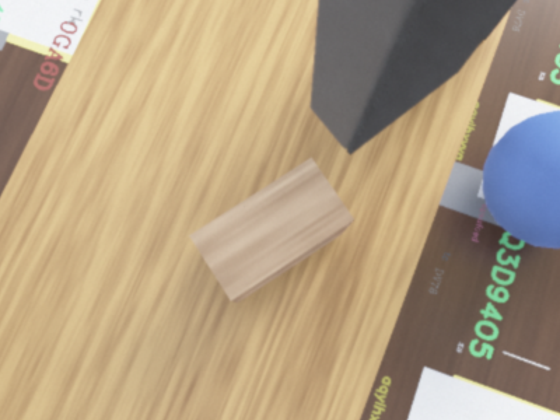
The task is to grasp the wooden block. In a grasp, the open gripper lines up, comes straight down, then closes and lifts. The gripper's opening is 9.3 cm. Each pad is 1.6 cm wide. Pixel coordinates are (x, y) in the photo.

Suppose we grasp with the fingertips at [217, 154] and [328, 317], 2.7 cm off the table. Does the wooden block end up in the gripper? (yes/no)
yes
